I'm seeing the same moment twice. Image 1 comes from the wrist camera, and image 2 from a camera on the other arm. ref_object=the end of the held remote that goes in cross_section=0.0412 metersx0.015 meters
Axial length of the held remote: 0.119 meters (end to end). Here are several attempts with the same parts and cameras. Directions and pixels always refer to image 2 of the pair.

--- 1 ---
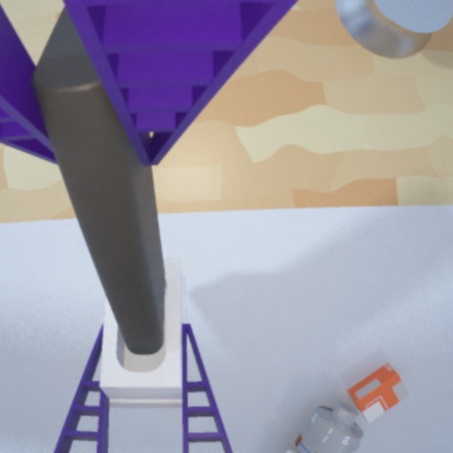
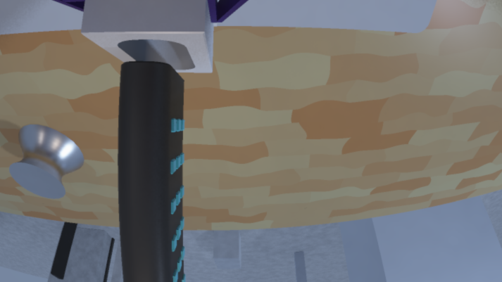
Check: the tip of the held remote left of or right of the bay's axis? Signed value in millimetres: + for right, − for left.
-1
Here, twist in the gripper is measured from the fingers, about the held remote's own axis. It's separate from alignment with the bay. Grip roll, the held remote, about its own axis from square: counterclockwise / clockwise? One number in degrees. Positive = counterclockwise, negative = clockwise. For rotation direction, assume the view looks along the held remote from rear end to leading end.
0
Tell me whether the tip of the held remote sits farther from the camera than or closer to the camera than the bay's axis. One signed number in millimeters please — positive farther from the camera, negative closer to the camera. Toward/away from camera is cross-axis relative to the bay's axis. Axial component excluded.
3
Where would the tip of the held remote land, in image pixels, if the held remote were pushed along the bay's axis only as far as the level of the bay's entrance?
(157, 59)
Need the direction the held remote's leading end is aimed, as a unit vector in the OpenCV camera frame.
[0.01, -0.99, 0.12]
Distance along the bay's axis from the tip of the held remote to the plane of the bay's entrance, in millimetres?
4 mm

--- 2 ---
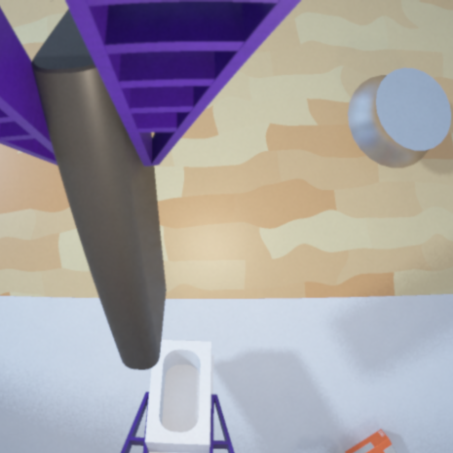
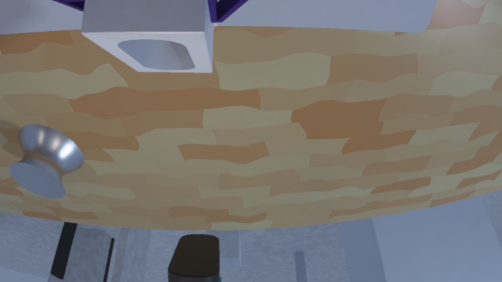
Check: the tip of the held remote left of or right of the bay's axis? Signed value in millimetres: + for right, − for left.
12
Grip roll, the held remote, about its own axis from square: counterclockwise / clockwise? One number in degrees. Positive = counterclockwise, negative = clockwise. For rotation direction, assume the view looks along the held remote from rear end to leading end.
-4
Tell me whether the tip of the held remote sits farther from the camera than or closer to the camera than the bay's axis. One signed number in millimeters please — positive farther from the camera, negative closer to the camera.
0
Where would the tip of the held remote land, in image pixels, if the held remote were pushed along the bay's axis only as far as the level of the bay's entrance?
(198, 59)
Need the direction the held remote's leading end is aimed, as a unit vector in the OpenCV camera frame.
[0.01, -0.99, 0.17]
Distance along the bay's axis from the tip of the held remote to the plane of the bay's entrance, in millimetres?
63 mm

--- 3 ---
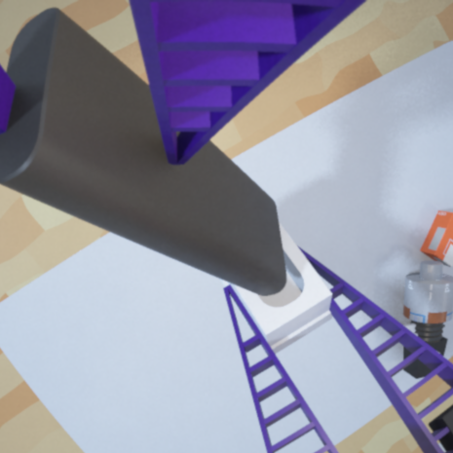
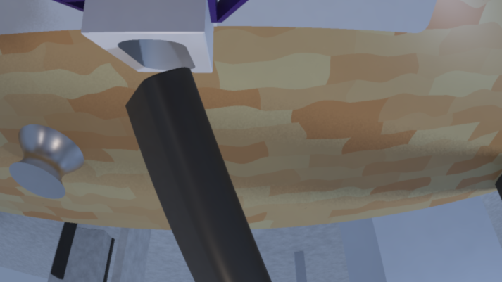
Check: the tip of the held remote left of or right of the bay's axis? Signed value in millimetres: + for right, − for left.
-2
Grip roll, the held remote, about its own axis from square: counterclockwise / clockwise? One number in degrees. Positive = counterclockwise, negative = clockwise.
4
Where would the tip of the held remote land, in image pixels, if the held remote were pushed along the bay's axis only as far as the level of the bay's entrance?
(154, 58)
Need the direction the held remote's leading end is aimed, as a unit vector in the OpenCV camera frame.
[-0.35, -0.93, 0.10]
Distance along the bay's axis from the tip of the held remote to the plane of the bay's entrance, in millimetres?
10 mm

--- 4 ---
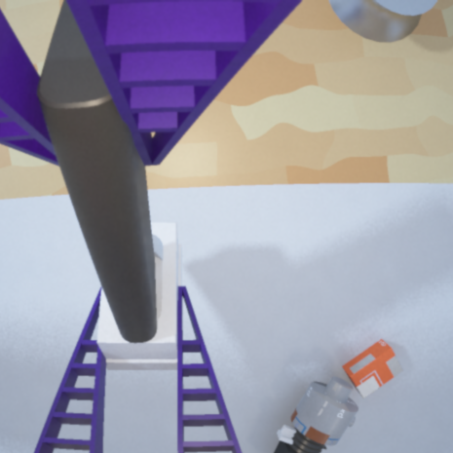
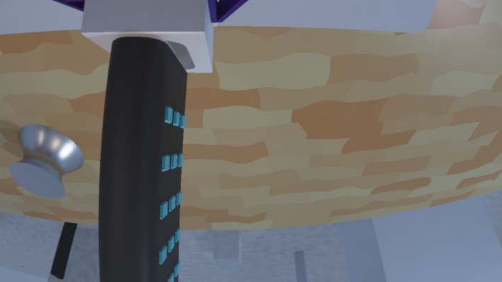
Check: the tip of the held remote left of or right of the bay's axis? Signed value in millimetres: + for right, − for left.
-2
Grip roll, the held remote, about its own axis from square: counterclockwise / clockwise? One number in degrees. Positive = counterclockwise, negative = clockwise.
3
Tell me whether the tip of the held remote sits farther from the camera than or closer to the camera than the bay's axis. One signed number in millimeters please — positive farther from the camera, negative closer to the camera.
-9
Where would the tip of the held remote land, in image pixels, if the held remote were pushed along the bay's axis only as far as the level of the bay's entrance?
(155, 51)
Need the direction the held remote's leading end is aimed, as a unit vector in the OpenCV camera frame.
[0.04, -0.98, 0.20]
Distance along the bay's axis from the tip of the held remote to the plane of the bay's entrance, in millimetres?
2 mm

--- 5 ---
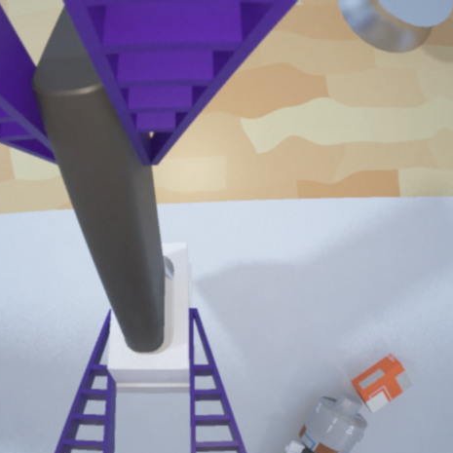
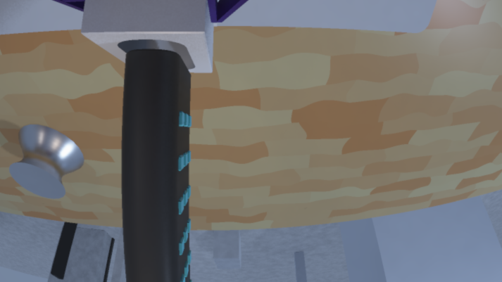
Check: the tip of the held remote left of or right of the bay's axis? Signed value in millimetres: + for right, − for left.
1
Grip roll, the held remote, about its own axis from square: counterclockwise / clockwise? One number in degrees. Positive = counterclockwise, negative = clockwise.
0
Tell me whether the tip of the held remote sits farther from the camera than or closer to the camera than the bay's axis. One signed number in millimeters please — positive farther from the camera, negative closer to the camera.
-3
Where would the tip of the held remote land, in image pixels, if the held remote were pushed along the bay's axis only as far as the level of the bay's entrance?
(163, 56)
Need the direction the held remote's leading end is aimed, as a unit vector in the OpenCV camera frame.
[0.01, -0.99, 0.14]
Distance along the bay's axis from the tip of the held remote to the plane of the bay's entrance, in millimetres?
3 mm
